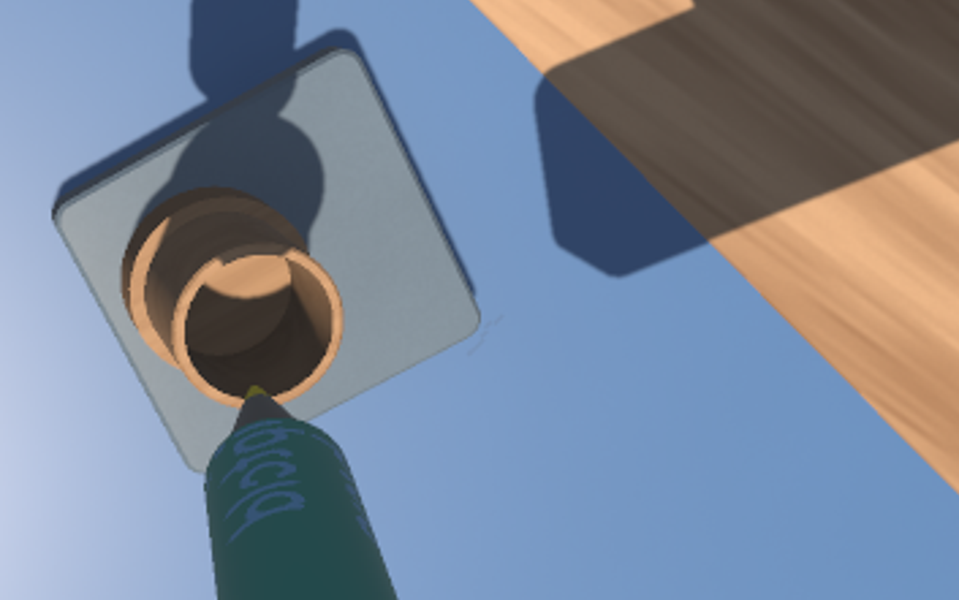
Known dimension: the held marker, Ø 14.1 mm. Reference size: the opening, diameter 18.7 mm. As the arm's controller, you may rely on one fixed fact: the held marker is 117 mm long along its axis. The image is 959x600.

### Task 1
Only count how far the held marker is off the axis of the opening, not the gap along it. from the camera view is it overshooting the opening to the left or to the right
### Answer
to the left
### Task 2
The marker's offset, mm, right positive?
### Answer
-4.1 mm
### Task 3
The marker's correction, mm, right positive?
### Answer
4.1 mm
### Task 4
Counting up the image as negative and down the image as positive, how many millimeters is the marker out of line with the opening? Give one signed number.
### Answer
+3.2 mm
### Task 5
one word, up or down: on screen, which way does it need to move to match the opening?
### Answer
up
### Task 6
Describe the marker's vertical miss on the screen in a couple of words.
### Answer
Too far down
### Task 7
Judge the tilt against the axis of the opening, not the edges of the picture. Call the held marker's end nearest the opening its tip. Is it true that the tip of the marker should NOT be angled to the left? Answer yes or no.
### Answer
no
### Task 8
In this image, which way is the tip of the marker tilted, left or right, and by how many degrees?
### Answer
Right, 8 degrees
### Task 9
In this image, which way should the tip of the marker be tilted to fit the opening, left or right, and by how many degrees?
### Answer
Left, 8 degrees
